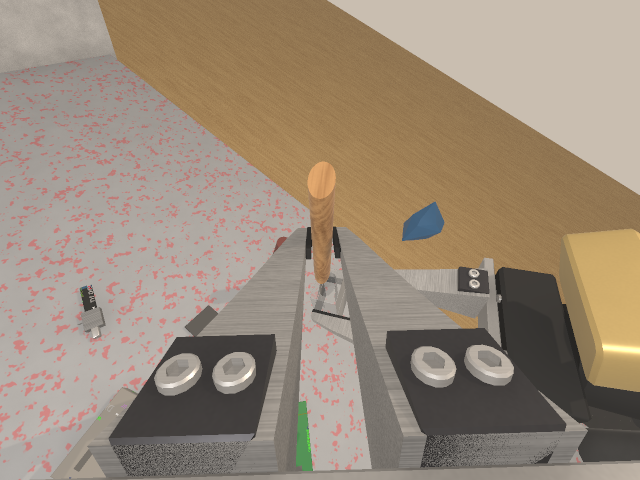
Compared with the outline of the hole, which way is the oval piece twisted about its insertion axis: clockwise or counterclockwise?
It's twisted counterclockwise.
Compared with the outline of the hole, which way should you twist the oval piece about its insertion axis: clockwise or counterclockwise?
Twist it clockwise.
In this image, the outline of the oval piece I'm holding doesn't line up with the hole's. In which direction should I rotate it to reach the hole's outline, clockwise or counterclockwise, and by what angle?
Clockwise, 12°.
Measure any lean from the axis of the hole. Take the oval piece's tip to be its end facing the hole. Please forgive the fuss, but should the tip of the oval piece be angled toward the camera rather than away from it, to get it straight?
Yes
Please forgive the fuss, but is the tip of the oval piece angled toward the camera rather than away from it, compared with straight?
No
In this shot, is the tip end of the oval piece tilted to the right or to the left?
It's tilted to the left.
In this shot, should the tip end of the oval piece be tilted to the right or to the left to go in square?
It should be tilted to the right.
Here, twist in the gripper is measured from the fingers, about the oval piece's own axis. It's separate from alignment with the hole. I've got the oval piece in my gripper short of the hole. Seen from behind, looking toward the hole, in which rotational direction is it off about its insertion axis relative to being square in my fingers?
Clockwise
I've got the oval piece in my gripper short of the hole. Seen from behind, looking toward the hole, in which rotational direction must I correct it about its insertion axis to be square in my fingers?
Counter-clockwise
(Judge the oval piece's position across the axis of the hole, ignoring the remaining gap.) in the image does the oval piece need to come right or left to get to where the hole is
right
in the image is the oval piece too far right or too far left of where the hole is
too far left
